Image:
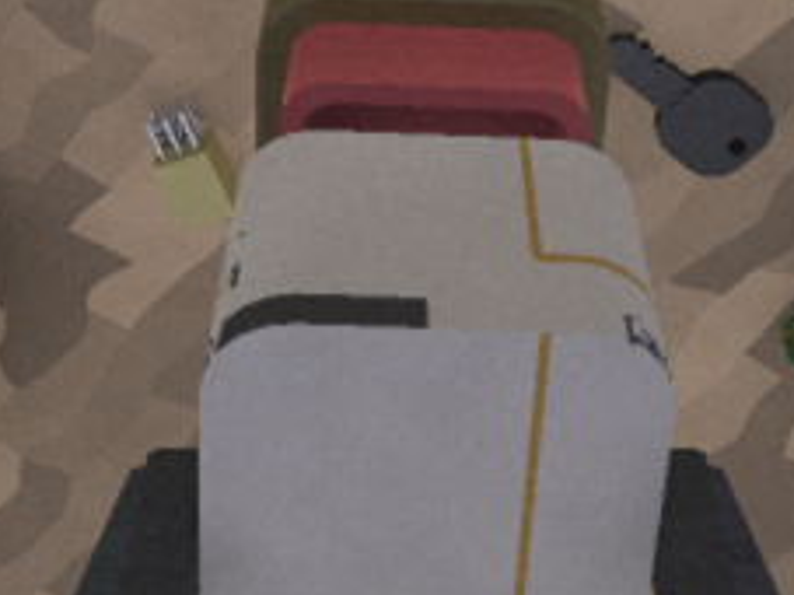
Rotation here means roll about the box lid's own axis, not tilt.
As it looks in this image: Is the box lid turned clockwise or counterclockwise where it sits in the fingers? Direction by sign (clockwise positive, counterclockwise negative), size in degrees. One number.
+3
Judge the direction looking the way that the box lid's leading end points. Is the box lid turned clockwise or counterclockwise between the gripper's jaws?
Clockwise
